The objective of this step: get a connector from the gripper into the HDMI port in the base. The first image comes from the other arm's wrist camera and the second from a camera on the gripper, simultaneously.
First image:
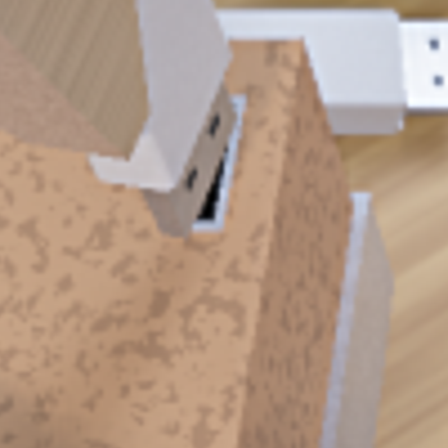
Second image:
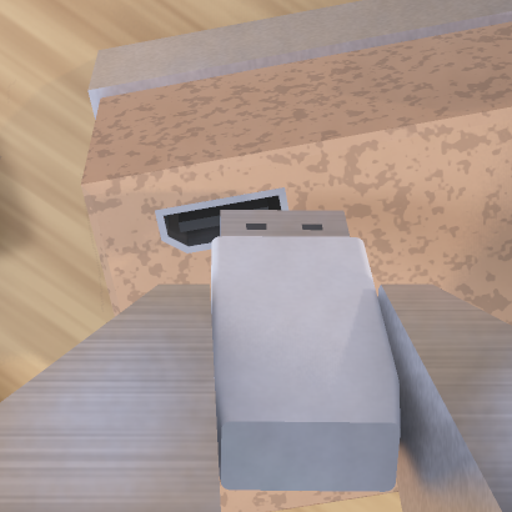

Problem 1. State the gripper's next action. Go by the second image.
Roll the connector 11.1° anticlockwise, as seen from its back end. Shift the connector 7 mm to the left and 2 mm further from the camera. Then guide it straight in.
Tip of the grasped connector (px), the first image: [192, 175]
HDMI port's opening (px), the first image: [202, 162]
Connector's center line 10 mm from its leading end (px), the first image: [163, 111]
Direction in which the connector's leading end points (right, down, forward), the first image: [0.30, 0.53, 0.80]
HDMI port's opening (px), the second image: [224, 222]
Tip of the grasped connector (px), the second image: [281, 226]
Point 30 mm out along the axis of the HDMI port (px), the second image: [232, 359]
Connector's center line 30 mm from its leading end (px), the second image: [300, 385]
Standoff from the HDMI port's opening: 8 mm
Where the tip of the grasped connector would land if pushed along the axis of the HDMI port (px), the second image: [276, 198]
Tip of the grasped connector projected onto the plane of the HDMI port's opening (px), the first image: [211, 220]

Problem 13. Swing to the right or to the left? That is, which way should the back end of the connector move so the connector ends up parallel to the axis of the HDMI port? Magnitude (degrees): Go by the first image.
Right, 0.9°

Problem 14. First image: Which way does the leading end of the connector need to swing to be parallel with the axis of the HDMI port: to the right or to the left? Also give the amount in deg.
Left, 0.9°
